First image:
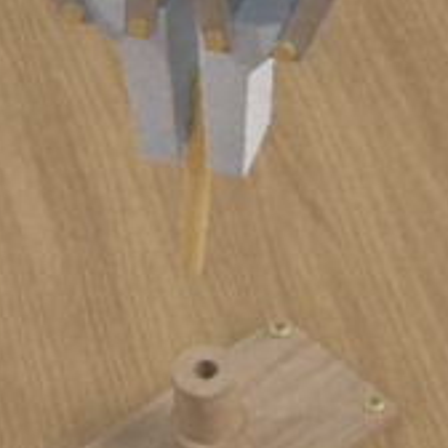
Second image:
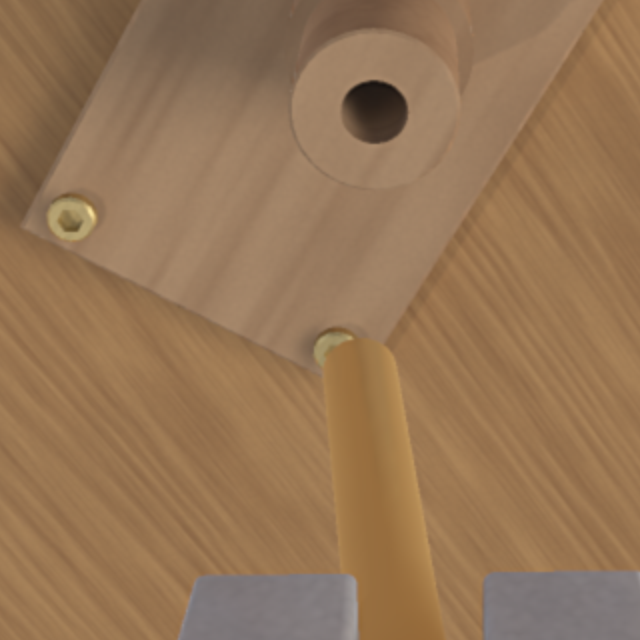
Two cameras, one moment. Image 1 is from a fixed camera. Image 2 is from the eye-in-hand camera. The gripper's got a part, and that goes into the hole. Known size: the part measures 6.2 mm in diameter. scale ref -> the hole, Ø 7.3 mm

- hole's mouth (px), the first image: [205, 369]

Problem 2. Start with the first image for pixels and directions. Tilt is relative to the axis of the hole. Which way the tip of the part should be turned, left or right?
It should be turned to the right.

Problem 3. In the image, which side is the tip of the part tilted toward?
Left
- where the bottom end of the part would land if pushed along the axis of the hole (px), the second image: [373, 168]
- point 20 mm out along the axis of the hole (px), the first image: [203, 316]
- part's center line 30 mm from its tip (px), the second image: [390, 596]

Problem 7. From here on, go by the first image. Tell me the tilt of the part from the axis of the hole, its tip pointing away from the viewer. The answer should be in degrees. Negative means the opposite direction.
2
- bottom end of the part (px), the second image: [359, 370]
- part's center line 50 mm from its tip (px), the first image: [202, 109]
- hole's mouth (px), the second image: [374, 112]
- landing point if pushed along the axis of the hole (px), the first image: [197, 386]
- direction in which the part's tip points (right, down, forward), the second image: [-0.10, -0.34, 0.94]

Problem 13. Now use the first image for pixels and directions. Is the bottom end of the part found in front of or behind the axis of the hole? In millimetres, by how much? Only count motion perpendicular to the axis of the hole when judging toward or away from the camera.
in front, 6.0 mm

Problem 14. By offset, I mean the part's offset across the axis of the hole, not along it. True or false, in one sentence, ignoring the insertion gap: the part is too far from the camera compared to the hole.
False, it is not too far from the camera.
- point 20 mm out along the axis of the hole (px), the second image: [369, 185]
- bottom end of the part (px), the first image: [190, 265]
